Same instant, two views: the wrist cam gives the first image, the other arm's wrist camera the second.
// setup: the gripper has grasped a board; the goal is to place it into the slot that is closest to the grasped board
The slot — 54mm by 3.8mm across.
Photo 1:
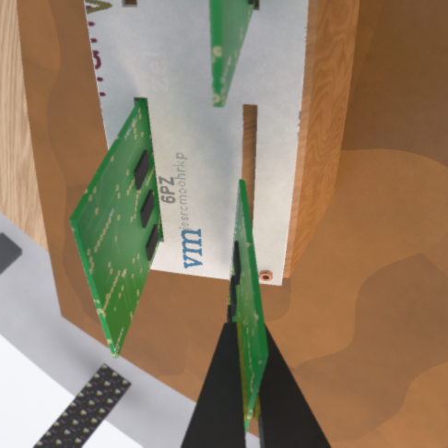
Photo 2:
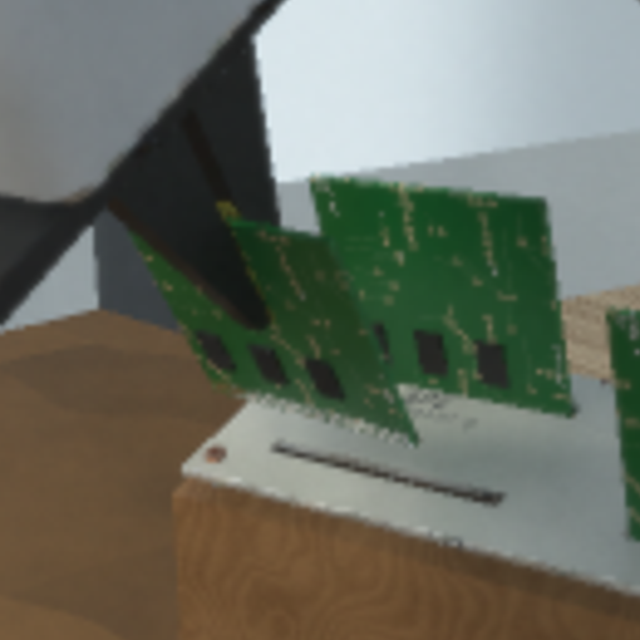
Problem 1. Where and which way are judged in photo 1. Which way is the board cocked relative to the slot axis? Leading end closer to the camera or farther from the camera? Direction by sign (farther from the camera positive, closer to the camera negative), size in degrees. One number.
+1
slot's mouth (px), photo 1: x=248, y=187
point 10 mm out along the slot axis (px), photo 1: x=243, y=211
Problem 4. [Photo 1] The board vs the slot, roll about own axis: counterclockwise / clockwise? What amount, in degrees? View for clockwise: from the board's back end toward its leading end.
3° clockwise
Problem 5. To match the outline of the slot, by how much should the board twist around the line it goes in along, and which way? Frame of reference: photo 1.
Anticlockwise, 3°.
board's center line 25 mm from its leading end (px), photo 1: x=241, y=317
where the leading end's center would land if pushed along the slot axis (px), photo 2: x=321, y=448
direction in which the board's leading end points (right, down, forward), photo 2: [0.38, 0.58, 0.72]
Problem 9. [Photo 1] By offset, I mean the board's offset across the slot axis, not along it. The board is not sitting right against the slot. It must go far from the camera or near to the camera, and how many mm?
Near to the camera, by 16.4 mm.
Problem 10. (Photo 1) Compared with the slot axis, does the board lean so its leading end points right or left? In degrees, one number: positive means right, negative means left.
-13
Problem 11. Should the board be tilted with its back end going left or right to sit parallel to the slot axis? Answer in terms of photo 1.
left
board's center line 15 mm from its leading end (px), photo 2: x=287, y=363
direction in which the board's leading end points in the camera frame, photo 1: [0.00, -0.61, 0.79]
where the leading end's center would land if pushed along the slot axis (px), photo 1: x=239, y=227
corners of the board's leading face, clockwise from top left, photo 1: x=238, y=180, x=244, y=180, x=232, y=298, x=227, y=299
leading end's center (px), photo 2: x=313, y=415
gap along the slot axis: 8.3 mm
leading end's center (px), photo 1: x=235, y=247
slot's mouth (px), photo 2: x=381, y=471
